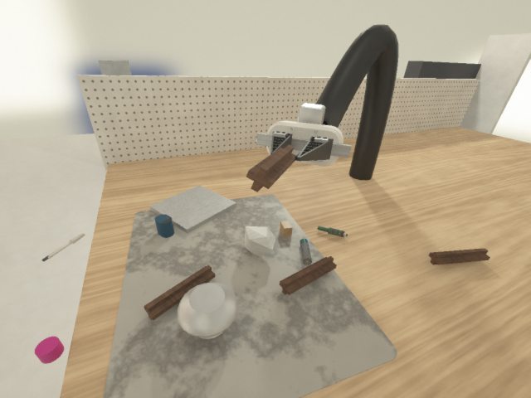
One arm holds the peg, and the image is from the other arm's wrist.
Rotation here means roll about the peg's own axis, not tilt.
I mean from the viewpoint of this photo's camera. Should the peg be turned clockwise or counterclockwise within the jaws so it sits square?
Counterclockwise

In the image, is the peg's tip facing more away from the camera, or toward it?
Toward
